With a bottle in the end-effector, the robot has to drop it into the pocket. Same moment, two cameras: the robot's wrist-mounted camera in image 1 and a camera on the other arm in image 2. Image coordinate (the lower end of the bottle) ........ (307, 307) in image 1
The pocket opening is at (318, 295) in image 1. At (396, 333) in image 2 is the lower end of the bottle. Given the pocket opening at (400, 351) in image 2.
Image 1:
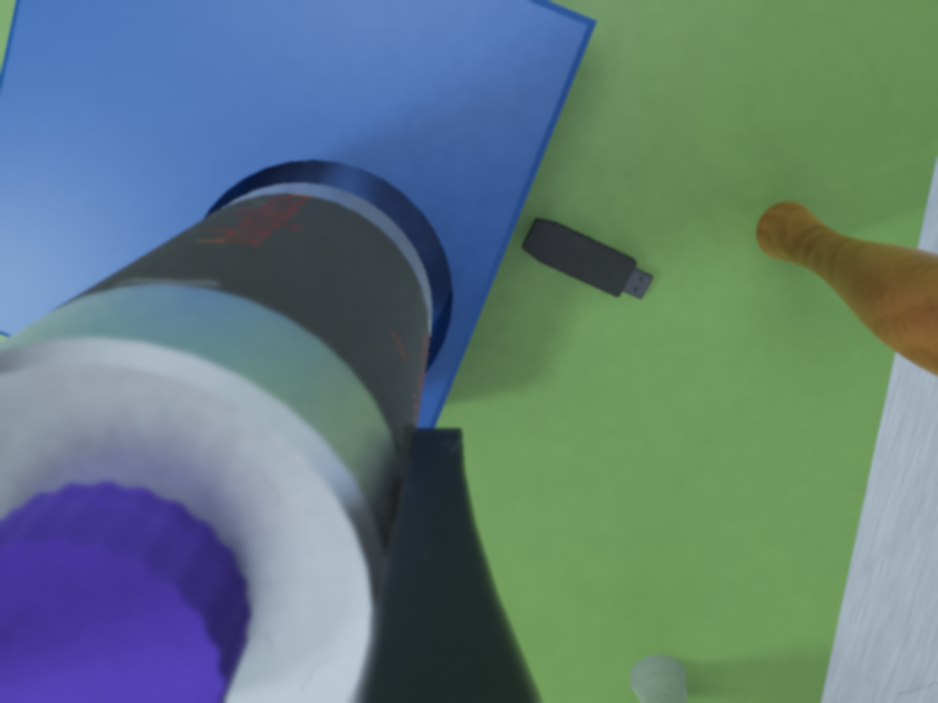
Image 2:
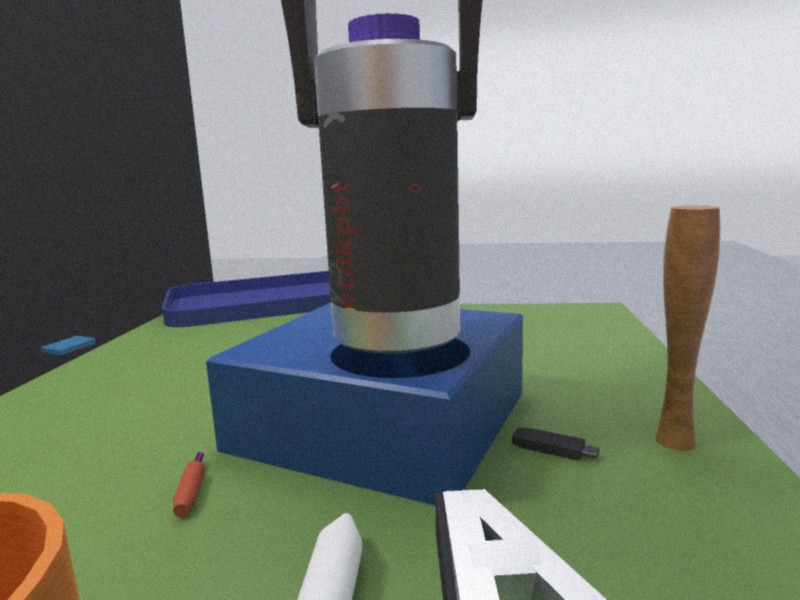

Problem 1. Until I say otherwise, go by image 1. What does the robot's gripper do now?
It's lined up and straight, so push it straight in.
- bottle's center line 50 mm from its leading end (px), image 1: (262, 377)
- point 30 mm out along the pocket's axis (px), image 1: (297, 330)
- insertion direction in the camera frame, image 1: [0.00, -0.31, 0.95]
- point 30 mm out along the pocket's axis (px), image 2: (397, 290)
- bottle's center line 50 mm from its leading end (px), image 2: (392, 228)
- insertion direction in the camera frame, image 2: [0.04, 0.97, 0.23]
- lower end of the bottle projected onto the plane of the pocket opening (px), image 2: (397, 352)
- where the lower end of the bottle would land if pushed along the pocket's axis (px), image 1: (313, 297)
